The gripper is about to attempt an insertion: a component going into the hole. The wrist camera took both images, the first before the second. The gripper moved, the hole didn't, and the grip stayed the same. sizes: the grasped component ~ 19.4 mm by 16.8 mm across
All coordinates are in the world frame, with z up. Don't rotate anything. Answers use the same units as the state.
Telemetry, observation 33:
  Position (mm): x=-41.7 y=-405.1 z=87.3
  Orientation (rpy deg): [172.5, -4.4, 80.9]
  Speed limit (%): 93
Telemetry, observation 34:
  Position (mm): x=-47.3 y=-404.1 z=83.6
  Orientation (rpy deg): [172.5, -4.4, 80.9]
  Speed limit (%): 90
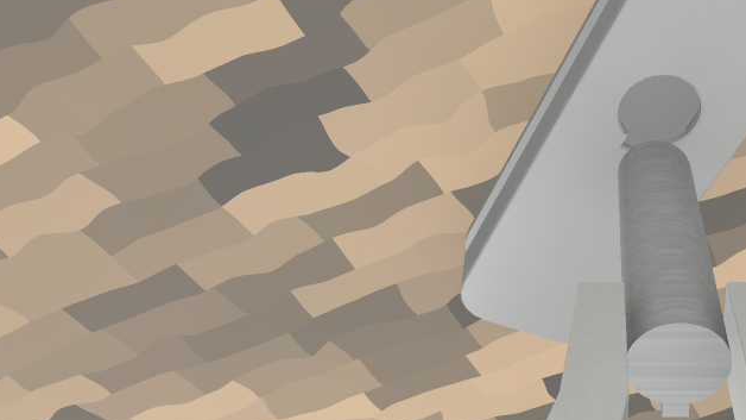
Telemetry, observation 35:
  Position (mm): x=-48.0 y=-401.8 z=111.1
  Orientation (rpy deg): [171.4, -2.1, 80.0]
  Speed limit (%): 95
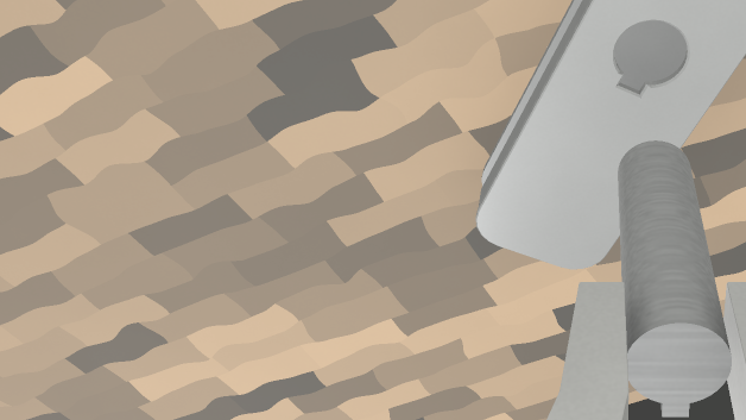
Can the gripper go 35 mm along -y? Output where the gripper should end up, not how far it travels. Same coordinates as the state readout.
x=-48.0 y=-436.8 z=111.1
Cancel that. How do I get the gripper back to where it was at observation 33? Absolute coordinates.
x=-41.7 y=-405.1 z=87.3
